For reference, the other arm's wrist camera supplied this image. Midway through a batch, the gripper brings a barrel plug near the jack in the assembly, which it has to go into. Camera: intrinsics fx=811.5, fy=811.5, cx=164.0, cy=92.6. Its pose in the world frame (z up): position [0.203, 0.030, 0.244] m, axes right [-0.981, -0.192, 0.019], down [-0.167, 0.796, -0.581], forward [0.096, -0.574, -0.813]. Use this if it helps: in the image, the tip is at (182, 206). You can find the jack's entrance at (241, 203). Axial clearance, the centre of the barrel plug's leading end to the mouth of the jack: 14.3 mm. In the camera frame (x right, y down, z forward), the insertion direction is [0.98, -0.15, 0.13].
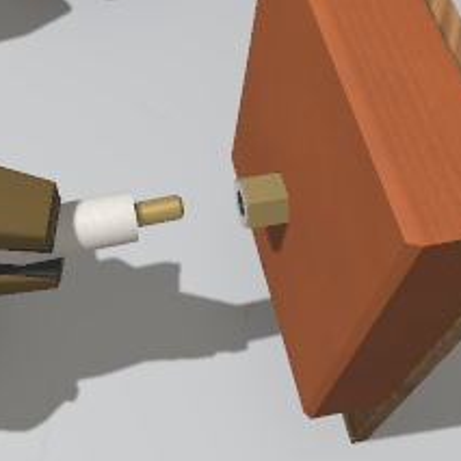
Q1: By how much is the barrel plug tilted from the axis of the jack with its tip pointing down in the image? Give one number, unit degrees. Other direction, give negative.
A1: -2
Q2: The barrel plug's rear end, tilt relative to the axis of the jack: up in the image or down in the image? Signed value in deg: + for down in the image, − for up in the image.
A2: 2
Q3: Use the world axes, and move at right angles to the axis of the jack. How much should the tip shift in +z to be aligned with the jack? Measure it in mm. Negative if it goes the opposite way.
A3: -5.6
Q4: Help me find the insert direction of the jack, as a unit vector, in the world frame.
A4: [-0.93, -0.38, 0.00]
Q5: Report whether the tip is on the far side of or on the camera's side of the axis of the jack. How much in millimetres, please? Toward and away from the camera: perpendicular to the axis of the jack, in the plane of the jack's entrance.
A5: Can't tell exactly from this view: somewhere between 12.0 mm to the camera's side and 1.0 mm to the camera's side. I'd look again from closer, or from another side.
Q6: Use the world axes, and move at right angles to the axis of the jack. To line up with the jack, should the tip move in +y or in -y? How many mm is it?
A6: -y, 0.8 mm
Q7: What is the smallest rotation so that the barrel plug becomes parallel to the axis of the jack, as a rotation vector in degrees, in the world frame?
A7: [0, 0, -2]
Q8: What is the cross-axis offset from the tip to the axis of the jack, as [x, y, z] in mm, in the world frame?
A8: [0.3, -0.8, -5.6]
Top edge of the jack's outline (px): (238, 190)
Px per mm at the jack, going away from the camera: 0.9
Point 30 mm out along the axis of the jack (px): (112, 225)
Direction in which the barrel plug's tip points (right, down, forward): [0.97, -0.17, 0.15]
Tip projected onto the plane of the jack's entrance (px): (244, 195)
